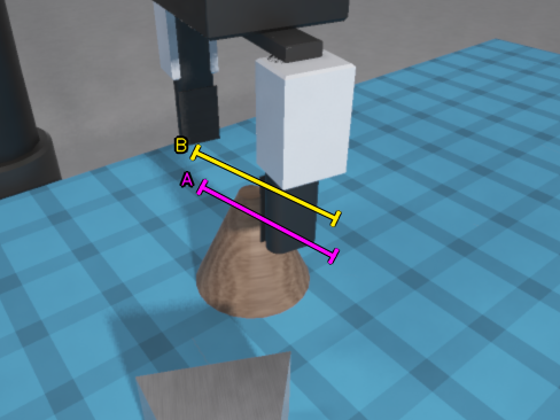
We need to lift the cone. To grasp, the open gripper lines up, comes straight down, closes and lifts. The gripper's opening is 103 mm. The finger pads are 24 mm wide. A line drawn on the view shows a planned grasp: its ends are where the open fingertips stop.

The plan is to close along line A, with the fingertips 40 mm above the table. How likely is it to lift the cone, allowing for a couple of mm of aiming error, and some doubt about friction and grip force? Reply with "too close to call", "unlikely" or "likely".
likely
